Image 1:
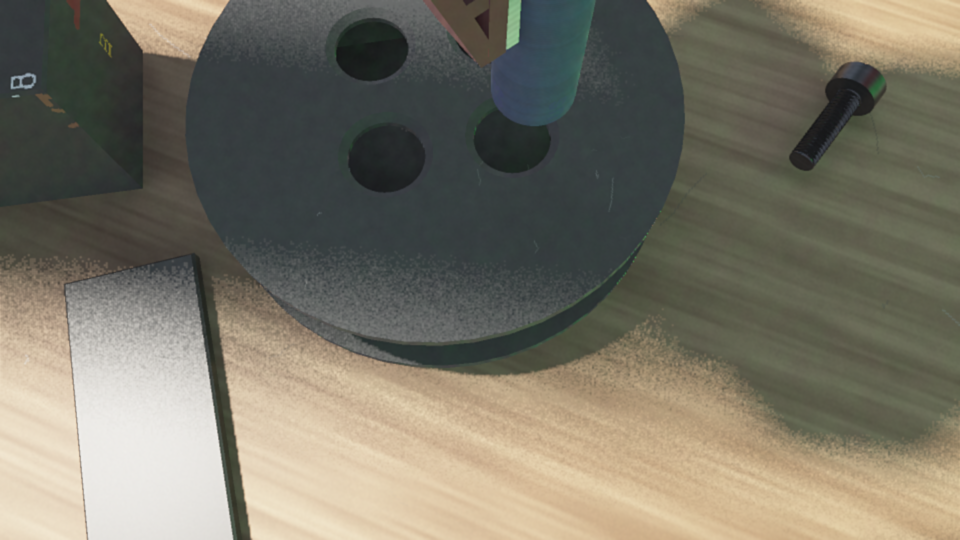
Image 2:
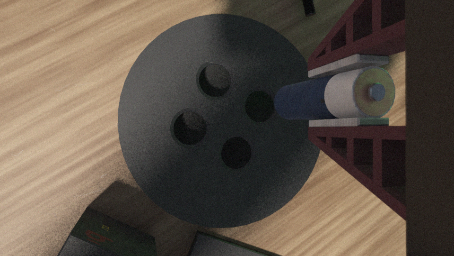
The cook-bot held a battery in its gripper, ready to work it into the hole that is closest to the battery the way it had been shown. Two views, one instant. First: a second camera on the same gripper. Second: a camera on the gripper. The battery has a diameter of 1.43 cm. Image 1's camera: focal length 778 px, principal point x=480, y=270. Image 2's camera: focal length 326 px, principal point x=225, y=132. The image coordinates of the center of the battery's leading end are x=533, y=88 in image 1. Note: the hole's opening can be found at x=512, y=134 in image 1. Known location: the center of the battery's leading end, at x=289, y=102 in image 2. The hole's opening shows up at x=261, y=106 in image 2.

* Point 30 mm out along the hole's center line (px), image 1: x=517, y=44
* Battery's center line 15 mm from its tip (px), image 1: x=539, y=37
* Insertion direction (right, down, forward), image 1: [0.01, 0.32, 0.95]
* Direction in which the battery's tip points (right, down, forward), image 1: [0.01, 0.29, 0.96]
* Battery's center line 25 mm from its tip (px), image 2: x=323, y=98
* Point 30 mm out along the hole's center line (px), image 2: x=288, y=101
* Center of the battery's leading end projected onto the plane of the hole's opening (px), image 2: x=269, y=105
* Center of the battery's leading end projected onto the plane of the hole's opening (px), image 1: x=527, y=149

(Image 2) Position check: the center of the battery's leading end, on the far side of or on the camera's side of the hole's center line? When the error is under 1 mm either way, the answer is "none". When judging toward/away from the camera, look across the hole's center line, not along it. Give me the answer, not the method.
Far side

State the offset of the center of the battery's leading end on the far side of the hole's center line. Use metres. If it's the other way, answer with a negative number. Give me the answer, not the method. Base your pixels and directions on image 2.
+0.0042

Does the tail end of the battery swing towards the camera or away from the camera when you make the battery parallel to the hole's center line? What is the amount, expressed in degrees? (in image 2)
1 degree towards

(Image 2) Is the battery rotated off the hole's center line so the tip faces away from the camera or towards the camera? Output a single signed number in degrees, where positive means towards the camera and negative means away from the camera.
+1

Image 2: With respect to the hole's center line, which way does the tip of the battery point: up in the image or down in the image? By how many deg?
1 degree up

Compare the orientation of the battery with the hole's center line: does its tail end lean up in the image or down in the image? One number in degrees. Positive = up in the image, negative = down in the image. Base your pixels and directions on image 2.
-1

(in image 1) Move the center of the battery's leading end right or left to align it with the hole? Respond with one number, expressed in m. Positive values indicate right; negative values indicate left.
-0.0031

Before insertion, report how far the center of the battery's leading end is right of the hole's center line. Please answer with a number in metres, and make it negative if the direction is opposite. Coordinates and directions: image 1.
+0.0031
